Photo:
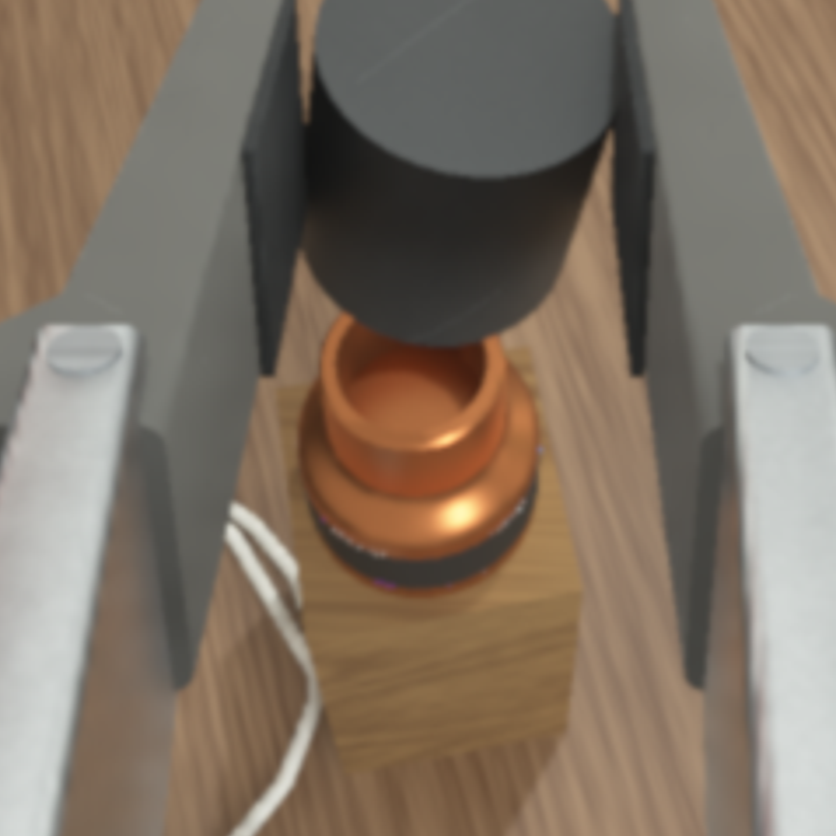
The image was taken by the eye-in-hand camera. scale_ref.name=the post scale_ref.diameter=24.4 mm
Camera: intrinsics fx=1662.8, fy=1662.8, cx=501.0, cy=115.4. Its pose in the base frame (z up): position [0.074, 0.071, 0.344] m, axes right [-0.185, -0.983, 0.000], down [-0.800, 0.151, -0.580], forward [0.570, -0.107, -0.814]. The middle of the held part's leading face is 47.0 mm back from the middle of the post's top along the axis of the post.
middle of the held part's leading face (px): [433, 226]
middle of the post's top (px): [411, 361]
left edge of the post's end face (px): [321, 369]
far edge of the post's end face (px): [405, 283]
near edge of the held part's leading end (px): [443, 347]
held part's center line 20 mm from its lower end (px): [457, 115]
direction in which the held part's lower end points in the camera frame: [-0.15, 0.58, 0.80]
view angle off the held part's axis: 33°
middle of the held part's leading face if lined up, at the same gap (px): [392, 160]
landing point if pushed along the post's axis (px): [445, 419]
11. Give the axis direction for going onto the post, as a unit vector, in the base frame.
[0.00, 0.00, -1.00]
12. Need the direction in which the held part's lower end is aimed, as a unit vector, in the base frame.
[0.02, 0.15, -0.99]
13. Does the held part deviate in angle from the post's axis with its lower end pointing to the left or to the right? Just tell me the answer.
left
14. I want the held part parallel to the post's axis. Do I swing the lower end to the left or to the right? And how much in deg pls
9° right
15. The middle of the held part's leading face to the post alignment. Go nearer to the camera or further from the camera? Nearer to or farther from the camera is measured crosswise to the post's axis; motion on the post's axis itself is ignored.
further
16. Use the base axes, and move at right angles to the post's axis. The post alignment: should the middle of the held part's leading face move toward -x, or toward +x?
+x
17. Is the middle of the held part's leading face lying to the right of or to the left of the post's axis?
right
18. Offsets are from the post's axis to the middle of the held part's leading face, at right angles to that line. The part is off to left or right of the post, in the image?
Right
